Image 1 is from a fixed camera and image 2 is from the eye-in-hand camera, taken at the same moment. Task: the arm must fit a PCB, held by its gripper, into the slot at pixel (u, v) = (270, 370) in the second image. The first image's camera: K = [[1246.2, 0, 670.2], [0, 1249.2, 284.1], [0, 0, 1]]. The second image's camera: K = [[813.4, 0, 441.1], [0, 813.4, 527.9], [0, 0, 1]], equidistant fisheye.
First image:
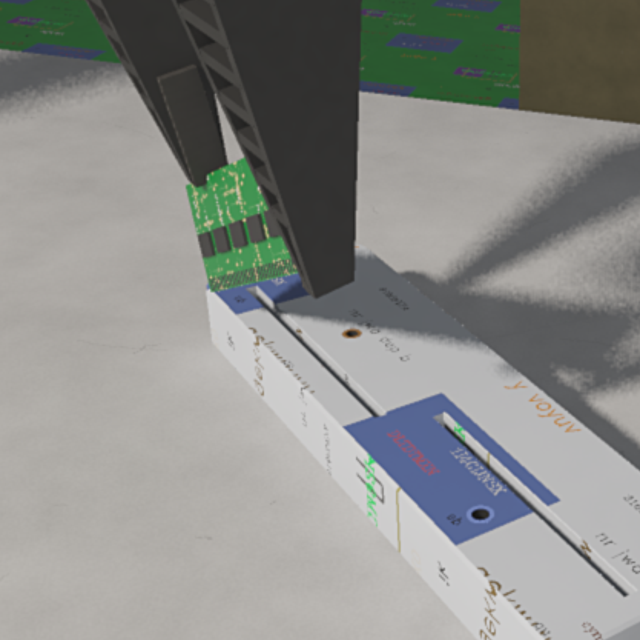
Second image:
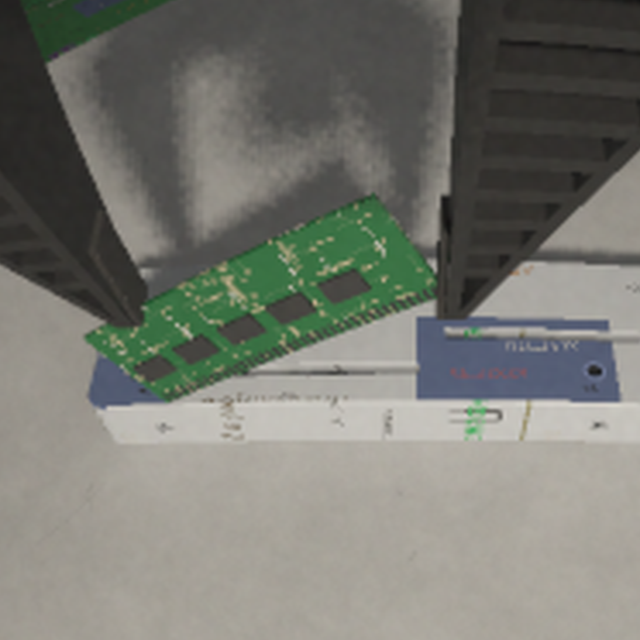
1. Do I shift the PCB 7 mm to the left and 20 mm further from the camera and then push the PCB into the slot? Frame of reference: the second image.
Not yet. Tilt the PCB's rear end 26.9° to the right and 11.1° nearer to the camera, pivoting on its leading end. Then make that move, and slide it straight in.
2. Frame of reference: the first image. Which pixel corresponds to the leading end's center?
(261,281)
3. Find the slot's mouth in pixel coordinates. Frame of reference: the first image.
(310,345)
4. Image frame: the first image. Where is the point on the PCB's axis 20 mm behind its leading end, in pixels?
(243,206)
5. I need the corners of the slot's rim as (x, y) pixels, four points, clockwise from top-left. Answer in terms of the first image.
(246,288), (256,285), (385,412), (374,416)
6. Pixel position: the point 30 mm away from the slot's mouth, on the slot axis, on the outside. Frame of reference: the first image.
(303,252)
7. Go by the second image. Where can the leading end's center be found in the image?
(293,350)
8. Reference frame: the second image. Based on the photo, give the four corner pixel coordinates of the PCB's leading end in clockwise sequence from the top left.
(174,396), (440,292), (440,298), (173,401)
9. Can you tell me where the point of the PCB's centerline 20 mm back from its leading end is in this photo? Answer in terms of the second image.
(241,301)
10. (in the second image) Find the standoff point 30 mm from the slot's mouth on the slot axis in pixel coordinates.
(252,300)
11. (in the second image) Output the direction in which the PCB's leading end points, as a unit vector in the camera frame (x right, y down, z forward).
[0.46, 0.41, 0.79]
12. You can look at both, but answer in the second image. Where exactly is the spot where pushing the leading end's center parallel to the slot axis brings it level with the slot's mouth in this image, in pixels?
(307,420)
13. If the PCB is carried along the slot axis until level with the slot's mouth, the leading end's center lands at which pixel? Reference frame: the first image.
(270,382)
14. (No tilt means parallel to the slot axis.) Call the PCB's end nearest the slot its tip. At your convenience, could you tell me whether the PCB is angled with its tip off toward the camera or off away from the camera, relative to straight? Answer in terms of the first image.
Toward
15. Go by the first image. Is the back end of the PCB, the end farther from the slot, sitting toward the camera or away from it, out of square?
Away from it
